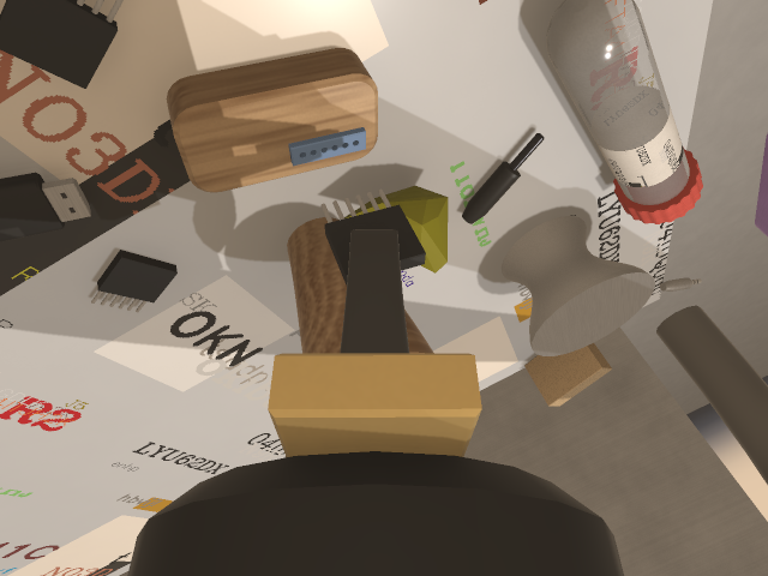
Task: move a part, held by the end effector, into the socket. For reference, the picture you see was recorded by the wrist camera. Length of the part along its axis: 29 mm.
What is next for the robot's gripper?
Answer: It's lined up and straight, so guide it straight in.
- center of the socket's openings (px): [329, 149]
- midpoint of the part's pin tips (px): [352, 198]
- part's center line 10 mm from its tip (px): [363, 221]
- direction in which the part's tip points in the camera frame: [-0.34, -0.75, 0.57]
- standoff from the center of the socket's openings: 23.4 mm
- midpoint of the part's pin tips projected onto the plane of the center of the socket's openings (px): [328, 149]
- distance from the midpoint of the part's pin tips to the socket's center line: 0.3 mm
